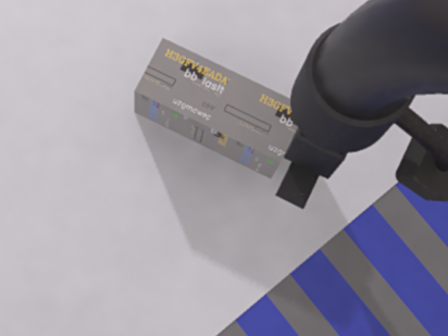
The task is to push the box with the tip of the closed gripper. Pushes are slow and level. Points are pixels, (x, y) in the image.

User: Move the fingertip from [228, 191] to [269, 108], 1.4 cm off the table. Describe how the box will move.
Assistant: It slides, and turns counterclockwise by about 45° (seen from above).
